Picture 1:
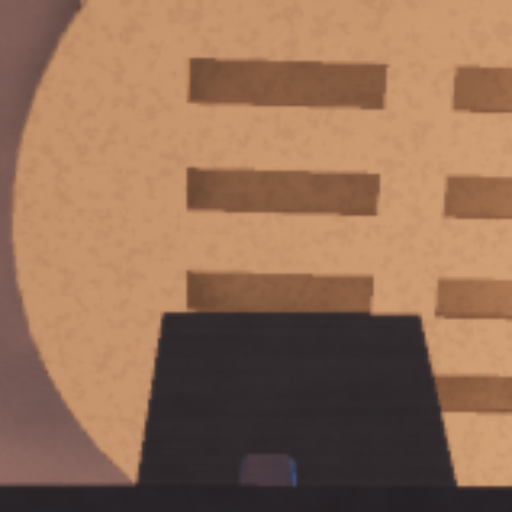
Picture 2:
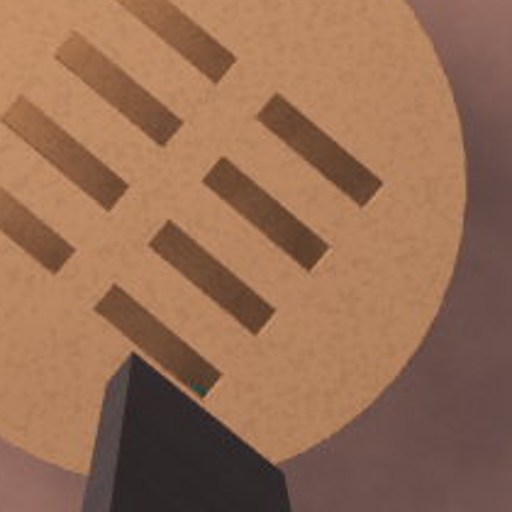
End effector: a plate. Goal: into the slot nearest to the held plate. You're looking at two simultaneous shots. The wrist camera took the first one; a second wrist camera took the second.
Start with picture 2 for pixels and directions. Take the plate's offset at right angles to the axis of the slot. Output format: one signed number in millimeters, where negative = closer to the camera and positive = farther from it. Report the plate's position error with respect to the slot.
2.9
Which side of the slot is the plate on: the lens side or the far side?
the far side
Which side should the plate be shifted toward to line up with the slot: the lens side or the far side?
the lens side
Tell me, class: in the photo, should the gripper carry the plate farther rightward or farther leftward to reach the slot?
It should carry it farther rightward.
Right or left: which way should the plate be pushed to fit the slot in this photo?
It should be pushed to the right.
